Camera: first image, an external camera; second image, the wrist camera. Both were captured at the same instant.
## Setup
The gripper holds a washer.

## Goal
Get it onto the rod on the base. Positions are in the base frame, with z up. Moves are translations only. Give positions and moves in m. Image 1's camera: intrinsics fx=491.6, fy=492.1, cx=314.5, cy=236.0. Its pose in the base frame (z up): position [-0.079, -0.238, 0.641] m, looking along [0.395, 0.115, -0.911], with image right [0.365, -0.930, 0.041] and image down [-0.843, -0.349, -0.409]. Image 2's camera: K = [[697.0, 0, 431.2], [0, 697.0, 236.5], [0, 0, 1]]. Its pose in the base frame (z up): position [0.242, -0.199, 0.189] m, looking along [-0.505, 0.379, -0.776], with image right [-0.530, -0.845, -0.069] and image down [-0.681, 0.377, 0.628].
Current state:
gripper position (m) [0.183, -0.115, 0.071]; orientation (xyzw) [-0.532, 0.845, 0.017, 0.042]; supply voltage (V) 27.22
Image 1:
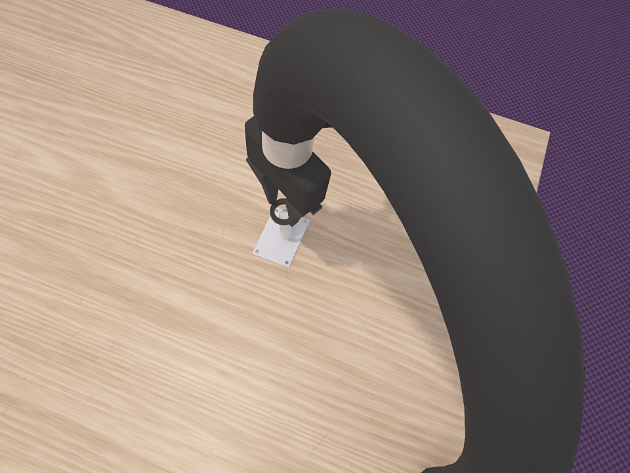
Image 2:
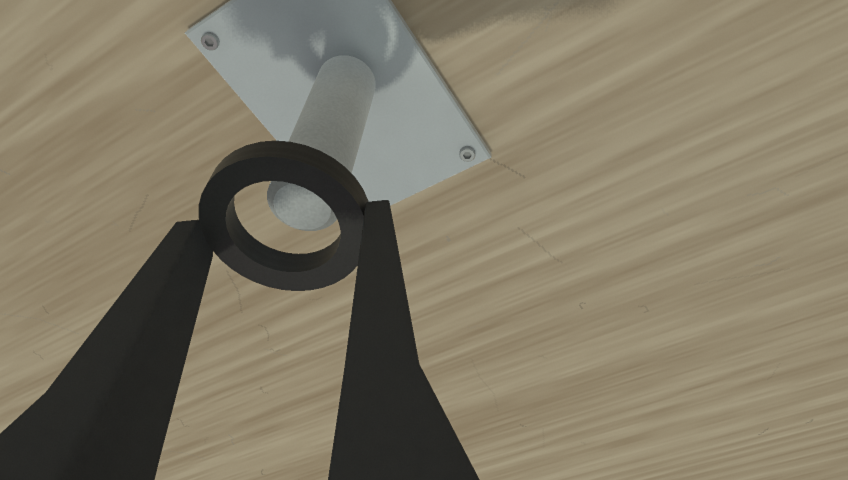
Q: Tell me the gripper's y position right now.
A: -0.115 m
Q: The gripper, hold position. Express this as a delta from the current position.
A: [0.000, 0.000, 0.000]
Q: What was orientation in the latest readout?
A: [-0.532, 0.845, 0.017, 0.042]
